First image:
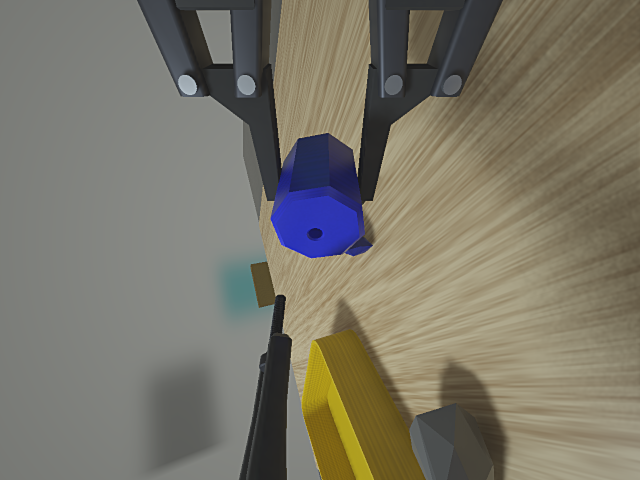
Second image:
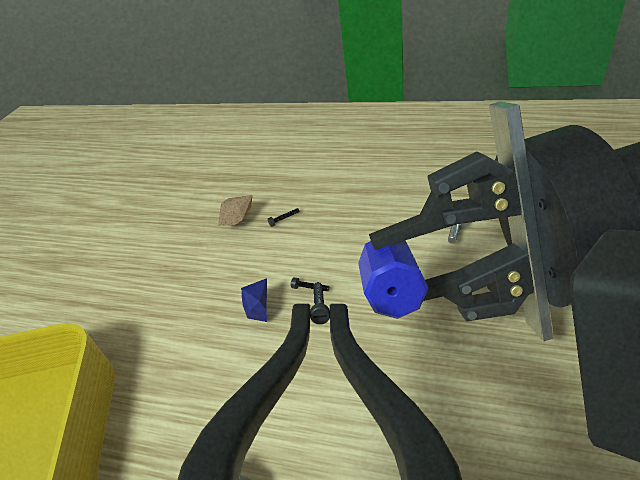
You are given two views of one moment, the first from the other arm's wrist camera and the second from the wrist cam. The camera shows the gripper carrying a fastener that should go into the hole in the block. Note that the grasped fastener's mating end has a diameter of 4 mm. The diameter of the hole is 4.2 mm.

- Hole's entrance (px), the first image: [315, 234]
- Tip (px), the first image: [280, 297]
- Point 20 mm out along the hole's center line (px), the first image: [313, 291]
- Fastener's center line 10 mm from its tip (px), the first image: [277, 321]
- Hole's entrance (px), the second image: [392, 291]
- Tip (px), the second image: [317, 286]
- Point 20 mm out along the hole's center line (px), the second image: [399, 314]
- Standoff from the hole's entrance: 1.8 mm
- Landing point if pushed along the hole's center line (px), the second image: [317, 284]
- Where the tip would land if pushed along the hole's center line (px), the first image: [281, 293]

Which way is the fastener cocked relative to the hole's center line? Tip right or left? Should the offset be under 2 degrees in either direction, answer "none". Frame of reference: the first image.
none

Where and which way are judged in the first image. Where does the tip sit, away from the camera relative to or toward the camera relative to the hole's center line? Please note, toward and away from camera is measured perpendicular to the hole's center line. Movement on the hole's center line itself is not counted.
Away

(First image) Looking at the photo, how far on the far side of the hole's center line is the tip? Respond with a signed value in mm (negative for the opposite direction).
31.4

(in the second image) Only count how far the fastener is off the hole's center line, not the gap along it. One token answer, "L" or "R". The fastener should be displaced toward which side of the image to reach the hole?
R
